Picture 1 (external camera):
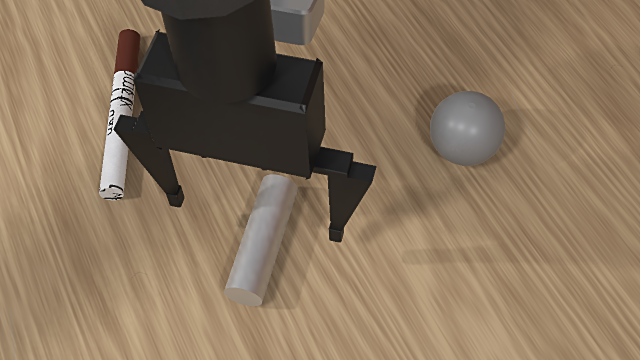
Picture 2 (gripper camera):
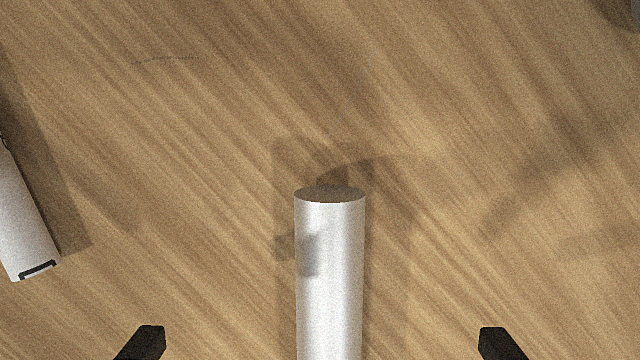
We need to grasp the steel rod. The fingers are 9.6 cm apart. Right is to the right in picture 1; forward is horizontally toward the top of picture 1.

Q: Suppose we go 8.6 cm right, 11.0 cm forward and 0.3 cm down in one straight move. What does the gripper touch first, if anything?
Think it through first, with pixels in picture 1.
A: Path of the gripper's tip: (255, 218) to (386, 79)
Height above the table: 3.5 cm to 3.2 cm
After 10.0 cm, a finger hits the ball at (434, 127).
Answer: The ball
